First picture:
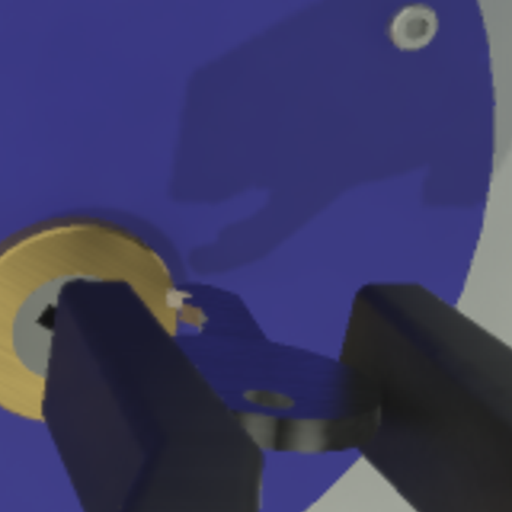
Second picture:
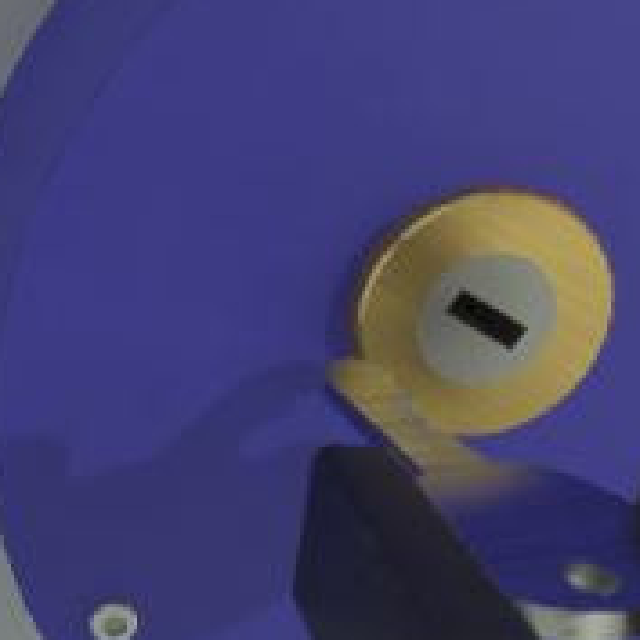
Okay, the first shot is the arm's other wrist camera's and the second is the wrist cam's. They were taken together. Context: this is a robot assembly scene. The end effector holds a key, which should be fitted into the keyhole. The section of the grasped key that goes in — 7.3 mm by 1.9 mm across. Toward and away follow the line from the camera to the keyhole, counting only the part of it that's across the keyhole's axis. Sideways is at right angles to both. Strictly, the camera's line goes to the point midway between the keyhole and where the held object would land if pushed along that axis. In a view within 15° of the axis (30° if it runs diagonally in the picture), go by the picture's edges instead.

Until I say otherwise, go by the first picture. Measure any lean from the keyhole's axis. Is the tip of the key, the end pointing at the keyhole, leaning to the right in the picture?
Yes
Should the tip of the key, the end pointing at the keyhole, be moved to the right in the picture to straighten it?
No
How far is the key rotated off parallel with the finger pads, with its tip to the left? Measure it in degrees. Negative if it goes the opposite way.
-13.6
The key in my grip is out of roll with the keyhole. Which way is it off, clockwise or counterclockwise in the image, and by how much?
Counterclockwise, by 28.0°.
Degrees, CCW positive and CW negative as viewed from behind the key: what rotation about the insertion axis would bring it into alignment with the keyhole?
-28.0°
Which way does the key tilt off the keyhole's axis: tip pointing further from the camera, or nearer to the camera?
further
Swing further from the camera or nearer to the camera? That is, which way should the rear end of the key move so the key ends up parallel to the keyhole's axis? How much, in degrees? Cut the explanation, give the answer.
further, 14.5°
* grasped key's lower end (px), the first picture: (197, 292)
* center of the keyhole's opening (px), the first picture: (70, 328)
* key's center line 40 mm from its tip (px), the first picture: (276, 433)
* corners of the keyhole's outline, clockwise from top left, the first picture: (48, 303), (106, 334), (92, 353), (35, 322)
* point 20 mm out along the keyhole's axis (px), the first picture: (132, 419)
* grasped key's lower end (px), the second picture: (342, 368)
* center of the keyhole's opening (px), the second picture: (486, 319)
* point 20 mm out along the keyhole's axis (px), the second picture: (583, 402)
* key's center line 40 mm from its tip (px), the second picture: (623, 627)
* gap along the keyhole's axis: 0.5 mm
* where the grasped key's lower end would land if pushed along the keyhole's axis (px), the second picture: (340, 366)
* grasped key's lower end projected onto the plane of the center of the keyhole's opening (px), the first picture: (195, 290)
